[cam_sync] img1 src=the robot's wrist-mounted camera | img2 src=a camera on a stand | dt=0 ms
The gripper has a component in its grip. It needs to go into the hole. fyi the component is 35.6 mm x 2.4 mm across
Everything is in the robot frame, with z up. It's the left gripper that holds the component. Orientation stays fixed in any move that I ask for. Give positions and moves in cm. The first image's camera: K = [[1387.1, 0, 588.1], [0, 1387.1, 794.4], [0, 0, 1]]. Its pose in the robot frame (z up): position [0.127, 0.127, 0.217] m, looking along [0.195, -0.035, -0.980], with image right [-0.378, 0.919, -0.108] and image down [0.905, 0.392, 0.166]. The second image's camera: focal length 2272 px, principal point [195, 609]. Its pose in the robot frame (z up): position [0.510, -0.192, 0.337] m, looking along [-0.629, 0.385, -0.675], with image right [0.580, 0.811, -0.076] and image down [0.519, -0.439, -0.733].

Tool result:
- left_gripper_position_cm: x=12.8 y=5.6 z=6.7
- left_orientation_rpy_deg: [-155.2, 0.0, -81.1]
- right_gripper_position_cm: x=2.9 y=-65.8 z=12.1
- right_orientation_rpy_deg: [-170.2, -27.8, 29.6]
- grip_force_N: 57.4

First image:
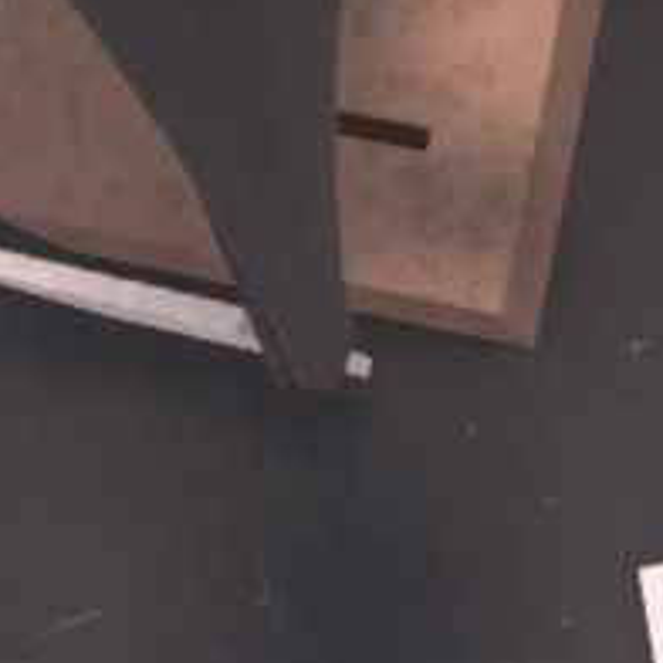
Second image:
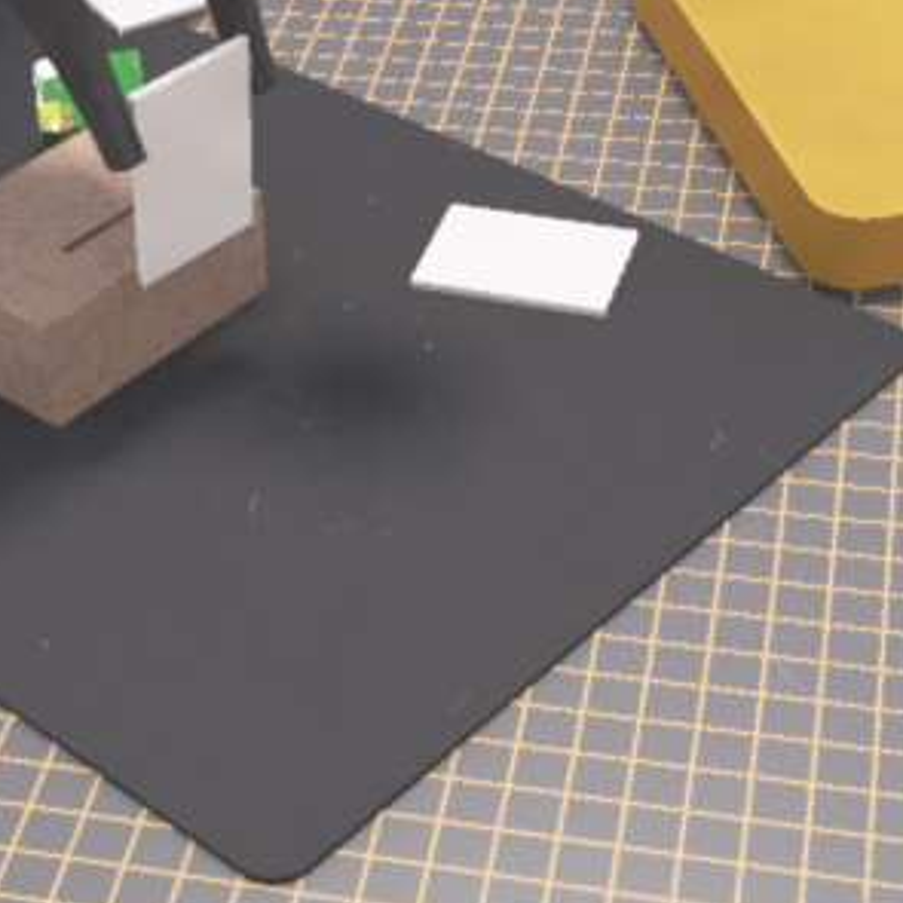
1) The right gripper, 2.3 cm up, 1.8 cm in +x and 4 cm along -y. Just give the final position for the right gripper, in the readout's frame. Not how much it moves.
x=4.7 y=-69.8 z=14.4
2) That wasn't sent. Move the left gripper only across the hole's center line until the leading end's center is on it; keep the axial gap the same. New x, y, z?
x=9.9 y=5.2 z=6.7
